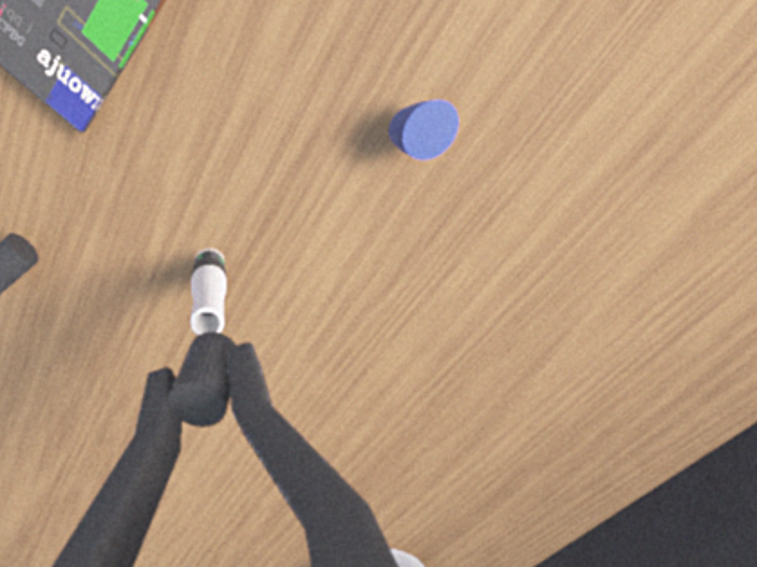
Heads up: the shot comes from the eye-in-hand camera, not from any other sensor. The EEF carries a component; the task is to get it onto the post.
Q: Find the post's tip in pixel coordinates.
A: [207, 323]
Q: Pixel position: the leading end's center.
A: [214, 353]
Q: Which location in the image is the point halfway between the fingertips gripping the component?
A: [204, 371]
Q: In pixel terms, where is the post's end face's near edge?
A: [207, 308]
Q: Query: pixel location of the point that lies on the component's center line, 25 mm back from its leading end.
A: [200, 395]
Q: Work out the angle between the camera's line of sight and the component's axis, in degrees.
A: 35°
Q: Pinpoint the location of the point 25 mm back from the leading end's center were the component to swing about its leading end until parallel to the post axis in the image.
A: [214, 392]
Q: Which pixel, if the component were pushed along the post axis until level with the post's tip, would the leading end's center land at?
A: [214, 332]
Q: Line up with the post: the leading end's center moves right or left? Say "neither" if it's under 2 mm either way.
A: left
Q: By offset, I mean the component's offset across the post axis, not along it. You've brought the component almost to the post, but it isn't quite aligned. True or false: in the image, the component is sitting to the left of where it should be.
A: False
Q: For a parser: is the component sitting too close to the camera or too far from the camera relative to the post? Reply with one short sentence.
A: It is too far from the camera.
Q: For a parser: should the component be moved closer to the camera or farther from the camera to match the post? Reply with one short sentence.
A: It should be moved closer to the camera.
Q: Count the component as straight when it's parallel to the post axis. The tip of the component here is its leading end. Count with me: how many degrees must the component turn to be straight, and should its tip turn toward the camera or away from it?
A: 4 degrees, away from the camera.
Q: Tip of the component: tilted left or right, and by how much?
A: Right by 10°
